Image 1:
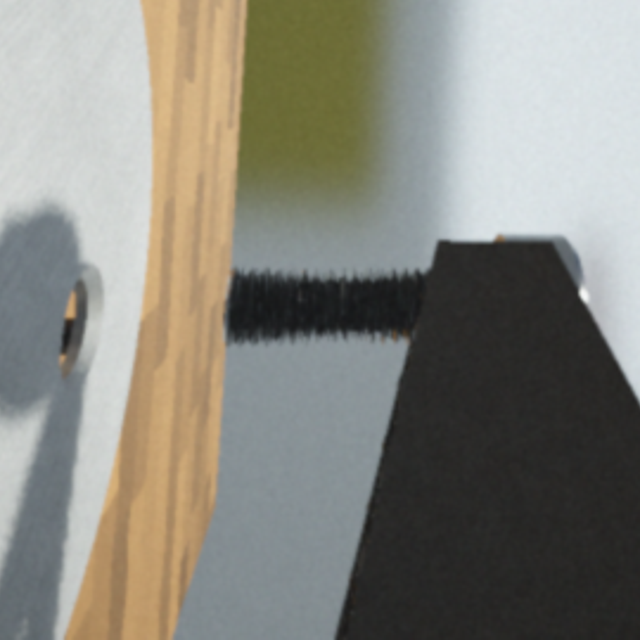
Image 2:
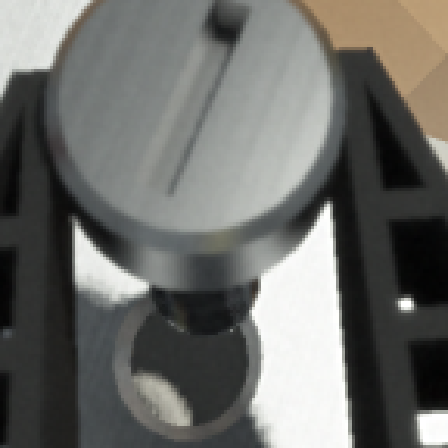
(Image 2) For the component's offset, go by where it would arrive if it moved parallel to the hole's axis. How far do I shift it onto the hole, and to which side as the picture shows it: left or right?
1.8 mm to the left
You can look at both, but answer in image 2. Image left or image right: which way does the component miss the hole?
Image right
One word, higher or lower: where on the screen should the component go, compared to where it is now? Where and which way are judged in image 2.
lower
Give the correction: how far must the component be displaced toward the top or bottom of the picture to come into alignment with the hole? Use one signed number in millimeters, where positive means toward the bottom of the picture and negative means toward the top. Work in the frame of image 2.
+3.1 mm
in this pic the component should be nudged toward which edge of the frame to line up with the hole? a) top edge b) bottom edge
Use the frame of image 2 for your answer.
b
